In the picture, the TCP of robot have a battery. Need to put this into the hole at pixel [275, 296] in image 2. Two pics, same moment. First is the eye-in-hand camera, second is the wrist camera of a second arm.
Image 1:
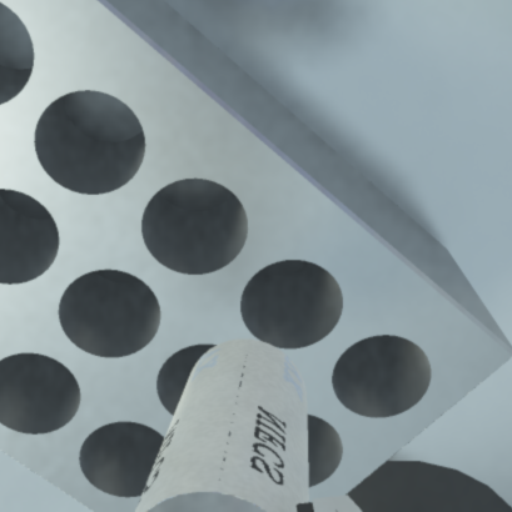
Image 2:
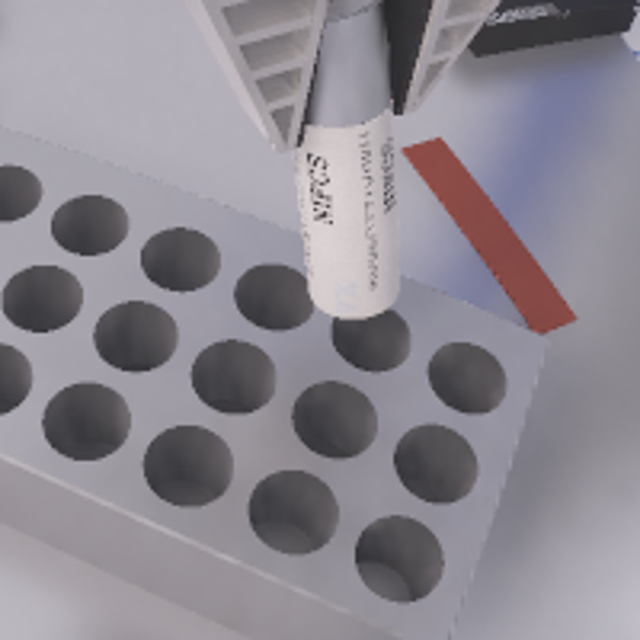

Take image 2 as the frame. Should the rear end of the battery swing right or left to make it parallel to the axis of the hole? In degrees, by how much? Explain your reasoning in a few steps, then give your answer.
Leading end at (354, 288)
50 mm back along its center line: (335, 72)
If it were straight, that would be at (406, 112)
The difference has a component of 77.8 px left
At about 6.06 px/mm, that's 77.8 / 6.06 = 12.8 mm
Its rear end leans asin(12.8 / 50) = 15° that way, so its leading end points right
So: 15° right

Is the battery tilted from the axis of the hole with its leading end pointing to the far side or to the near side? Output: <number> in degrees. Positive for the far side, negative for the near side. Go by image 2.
-10

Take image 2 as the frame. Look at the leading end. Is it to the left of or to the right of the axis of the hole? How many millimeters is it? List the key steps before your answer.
Leading end at (354, 288), hole at (275, 296)
Gap along the axis ≈ 23.5 mm
Pushed straight in, it lands at (335, 350)
Its miss has a component of 71.5 px right
Scale that way ≈ 4.48 px/mm
Offset = 71.5 / 4.48 = 16.0 mm
So: 16.0 mm right

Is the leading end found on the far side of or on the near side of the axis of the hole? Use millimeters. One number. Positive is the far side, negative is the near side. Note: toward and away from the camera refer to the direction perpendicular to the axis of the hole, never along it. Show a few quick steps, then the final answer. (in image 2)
Image 2: leading end at (354, 288), hole at (275, 296)
Image 1: leading end at (246, 396), hole at (194, 227)
Let g be the gap along the axis, d the offset away from image 2's camera, and s the offset to the right in image 2
s ≈ 16.0 mm
In image 2 it looks 4.8 mm out along the axis: 0.58 g + 0.81 d - 0.05 s = 4.8
In image 1 it looks 25.4 mm out along the axis: 0.44 g - 0.77 d + 0.46 s = 25.4
Solving: g = 23.6 mm, d = -10.0 mm
So: -10.0
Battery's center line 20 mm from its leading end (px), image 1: (234, 460)
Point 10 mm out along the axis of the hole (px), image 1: (193, 254)
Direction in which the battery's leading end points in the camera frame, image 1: [0.13, -0.05, 0.99]
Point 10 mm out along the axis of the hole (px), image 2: (280, 270)
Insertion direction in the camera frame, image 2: [0.01, 0.42, 0.91]
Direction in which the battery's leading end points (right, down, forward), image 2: [0.21, 0.61, 0.76]
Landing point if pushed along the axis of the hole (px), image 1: (239, 312)
